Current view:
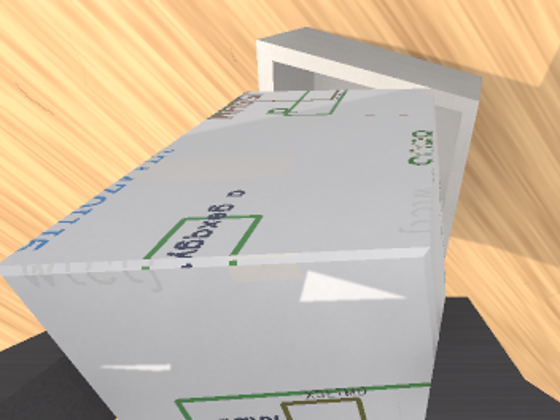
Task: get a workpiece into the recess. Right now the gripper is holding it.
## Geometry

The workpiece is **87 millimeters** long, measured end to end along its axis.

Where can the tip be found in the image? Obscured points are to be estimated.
[358, 179]
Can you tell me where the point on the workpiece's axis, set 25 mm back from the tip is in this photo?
[344, 216]
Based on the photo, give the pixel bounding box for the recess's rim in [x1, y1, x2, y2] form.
[272, 60, 462, 266]
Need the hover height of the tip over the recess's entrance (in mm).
7
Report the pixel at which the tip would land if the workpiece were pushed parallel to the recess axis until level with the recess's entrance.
[363, 171]
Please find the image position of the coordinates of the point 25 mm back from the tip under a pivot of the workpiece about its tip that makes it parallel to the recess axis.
[334, 213]
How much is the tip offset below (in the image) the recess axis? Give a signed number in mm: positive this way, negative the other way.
-2
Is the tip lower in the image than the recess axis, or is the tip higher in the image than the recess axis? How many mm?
2 mm higher
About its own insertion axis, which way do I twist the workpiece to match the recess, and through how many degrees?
Clockwise, through 14 degrees.
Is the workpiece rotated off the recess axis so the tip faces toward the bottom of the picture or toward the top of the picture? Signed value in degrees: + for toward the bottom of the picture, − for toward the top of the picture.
-1
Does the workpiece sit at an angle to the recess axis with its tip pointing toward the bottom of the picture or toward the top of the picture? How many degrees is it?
1° up
